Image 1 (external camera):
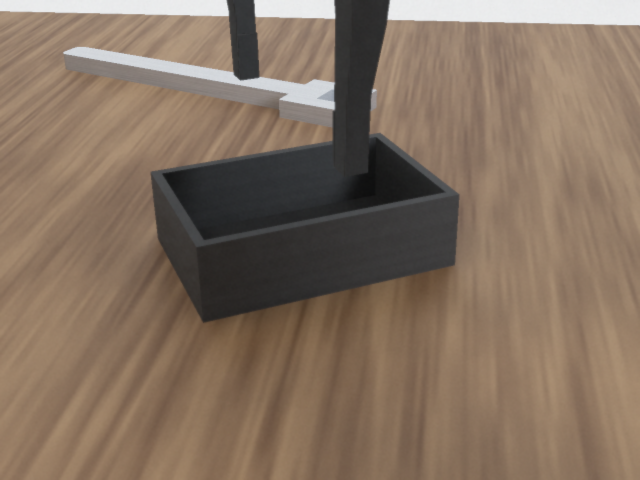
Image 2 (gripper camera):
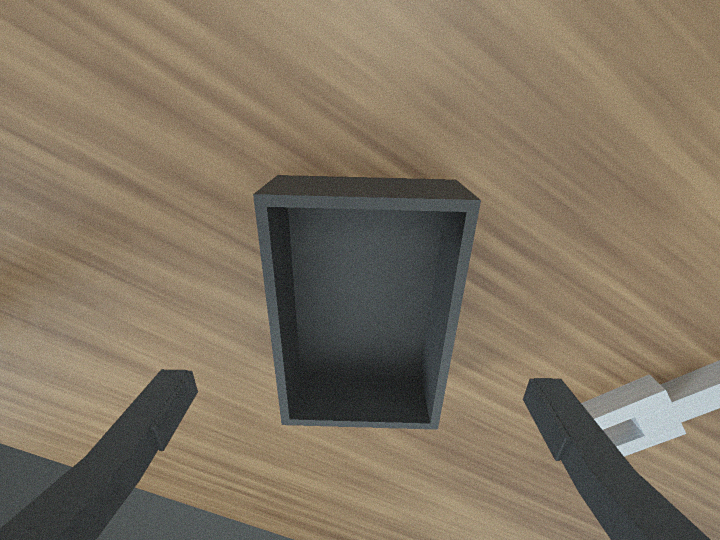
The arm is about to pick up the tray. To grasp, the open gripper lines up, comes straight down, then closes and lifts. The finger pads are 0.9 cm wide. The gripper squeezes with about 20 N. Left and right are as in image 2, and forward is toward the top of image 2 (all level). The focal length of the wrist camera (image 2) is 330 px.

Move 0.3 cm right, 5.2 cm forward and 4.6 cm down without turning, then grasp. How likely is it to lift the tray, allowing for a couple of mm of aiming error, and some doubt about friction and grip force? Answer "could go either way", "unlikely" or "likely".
could go either way

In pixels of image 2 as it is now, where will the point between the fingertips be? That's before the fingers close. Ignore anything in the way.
(370, 183)

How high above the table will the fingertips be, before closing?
1.7 cm
